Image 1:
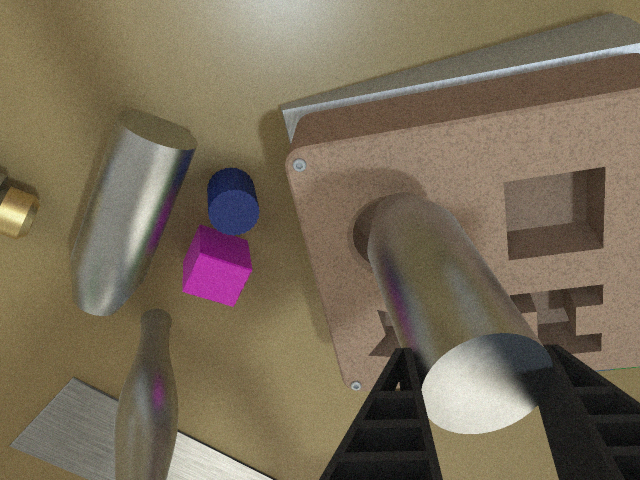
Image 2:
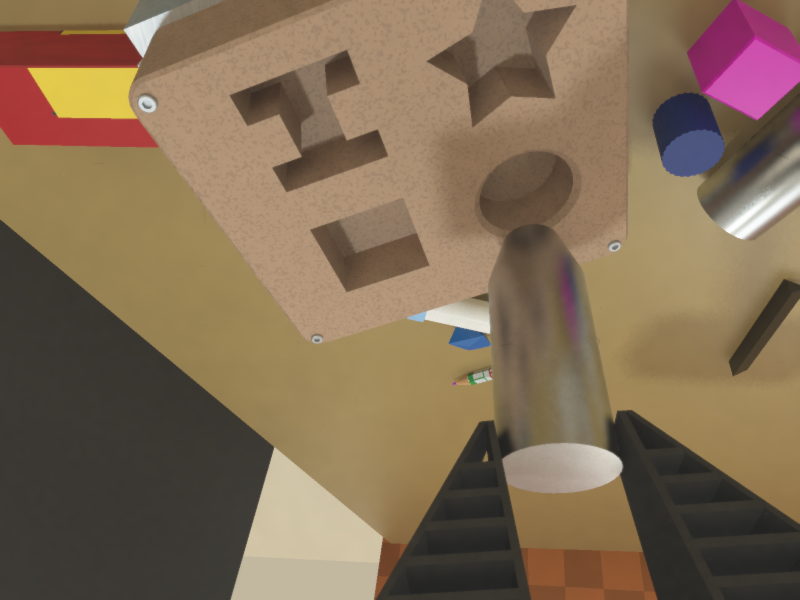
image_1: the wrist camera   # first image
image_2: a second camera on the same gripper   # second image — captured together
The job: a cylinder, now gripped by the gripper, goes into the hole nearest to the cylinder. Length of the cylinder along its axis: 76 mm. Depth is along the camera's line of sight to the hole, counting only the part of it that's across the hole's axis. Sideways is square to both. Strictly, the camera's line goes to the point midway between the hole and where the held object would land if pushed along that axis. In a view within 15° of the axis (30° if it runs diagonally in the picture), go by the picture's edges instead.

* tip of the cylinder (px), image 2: (530, 245)
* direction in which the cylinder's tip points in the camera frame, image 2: [0.06, -0.77, 0.63]
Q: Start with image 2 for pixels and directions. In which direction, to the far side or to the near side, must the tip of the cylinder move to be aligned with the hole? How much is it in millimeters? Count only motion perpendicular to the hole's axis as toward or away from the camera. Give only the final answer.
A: near side, 12 mm
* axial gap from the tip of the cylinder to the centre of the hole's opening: 8 mm
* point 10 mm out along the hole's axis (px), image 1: (397, 254)
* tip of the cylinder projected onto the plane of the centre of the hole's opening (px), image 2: (523, 229)
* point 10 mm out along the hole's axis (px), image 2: (537, 216)
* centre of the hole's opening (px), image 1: (396, 238)
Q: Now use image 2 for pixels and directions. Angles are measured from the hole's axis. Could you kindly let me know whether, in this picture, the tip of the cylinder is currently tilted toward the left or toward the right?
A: The tip is tilted toward the right.
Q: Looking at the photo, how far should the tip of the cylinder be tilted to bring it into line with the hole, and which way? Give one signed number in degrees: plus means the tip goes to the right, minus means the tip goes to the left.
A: -11°
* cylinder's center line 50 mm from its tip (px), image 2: (546, 376)
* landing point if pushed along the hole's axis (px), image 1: (399, 205)
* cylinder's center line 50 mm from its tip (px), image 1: (448, 311)
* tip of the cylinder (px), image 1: (400, 217)
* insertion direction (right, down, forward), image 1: [0.09, -0.52, 0.85]
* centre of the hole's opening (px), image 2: (527, 197)
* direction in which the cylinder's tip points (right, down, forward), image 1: [-0.11, -0.49, 0.87]
